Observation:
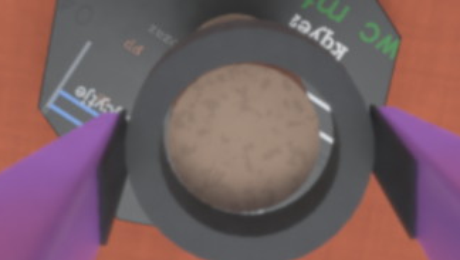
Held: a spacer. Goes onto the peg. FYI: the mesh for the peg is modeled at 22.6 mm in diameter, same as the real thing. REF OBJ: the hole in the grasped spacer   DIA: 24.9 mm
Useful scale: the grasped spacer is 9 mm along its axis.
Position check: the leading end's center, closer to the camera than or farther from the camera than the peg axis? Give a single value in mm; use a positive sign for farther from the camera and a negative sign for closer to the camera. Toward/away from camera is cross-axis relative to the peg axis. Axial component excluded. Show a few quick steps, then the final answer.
Leading end at (248, 133), peg at (244, 139)
Gap along the axis ≈ 0.5 mm
Pushed straight on, it lands at (248, 132)
Its miss has a component of 6.3 px closer to the camera
Scale that way ≈ 6.57 px/mm
Offset = 6.3 / 6.57 = 1.0 mm
Final answer: -1.0
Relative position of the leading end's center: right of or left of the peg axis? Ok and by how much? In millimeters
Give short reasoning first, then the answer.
Leading end at (248, 133), peg at (244, 139)
Gap along the axis ≈ 0.5 mm
Pushed straight on, it lands at (248, 132)
Its miss has a component of 4.8 px right
Scale that way ≈ 6.78 px/mm
Offset = 4.8 / 6.78 = 0.7 mm
Final answer: 0.7 mm right
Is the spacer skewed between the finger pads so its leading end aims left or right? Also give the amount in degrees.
1° right
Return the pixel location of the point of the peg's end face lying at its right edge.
(320, 129)
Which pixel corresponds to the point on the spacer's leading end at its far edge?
(262, 242)
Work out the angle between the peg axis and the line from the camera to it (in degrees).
17
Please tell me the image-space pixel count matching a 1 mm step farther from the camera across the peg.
6.6
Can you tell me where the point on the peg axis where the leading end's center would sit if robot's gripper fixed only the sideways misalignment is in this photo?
(244, 140)
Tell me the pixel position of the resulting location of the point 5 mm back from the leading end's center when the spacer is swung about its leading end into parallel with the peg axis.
(249, 143)
